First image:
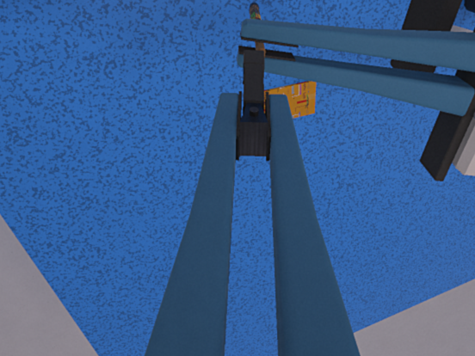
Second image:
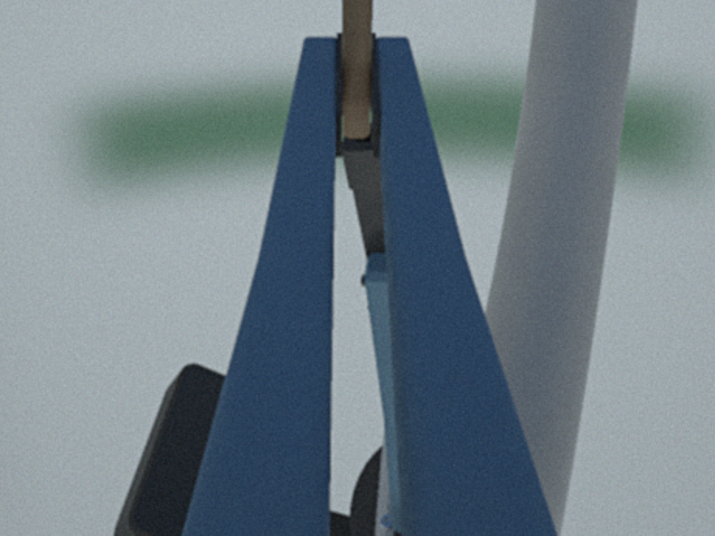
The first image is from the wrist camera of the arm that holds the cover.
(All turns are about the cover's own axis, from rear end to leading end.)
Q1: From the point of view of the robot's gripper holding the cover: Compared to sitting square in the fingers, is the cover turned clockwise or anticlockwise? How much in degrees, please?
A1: 0°
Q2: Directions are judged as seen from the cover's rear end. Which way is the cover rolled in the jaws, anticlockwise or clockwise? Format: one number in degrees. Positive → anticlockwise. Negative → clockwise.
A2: 0
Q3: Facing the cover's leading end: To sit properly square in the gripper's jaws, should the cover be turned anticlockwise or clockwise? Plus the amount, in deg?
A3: 0°
